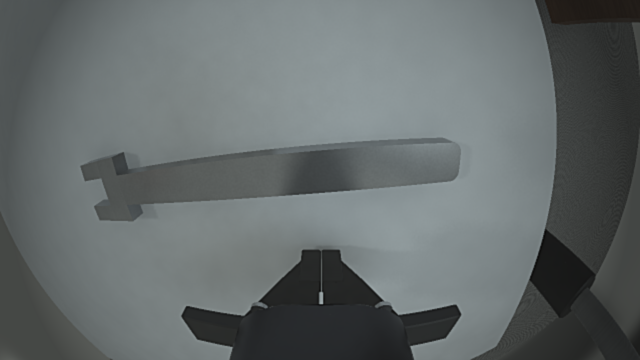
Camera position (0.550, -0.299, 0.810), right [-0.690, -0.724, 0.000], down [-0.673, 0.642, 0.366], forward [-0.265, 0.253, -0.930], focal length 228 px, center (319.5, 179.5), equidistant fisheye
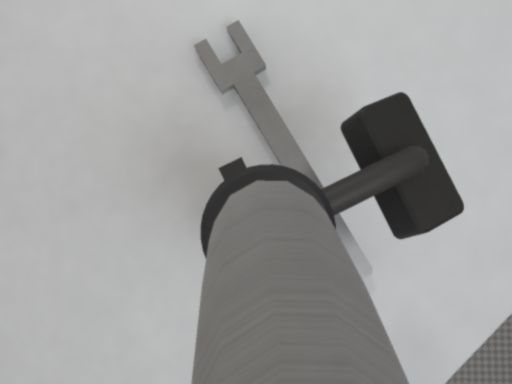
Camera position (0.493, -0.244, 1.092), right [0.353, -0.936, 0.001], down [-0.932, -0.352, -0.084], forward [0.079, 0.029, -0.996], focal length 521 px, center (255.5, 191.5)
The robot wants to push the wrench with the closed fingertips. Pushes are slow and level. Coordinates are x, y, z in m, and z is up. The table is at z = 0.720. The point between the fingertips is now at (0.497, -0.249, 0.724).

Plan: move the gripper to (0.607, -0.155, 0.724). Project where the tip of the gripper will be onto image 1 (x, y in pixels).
(103, 213)

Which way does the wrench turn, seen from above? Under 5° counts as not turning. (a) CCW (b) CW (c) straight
c

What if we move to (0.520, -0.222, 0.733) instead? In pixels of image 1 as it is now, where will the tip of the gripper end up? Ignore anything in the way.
(247, 266)

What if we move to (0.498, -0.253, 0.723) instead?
(326, 246)

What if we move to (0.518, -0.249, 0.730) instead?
(287, 235)
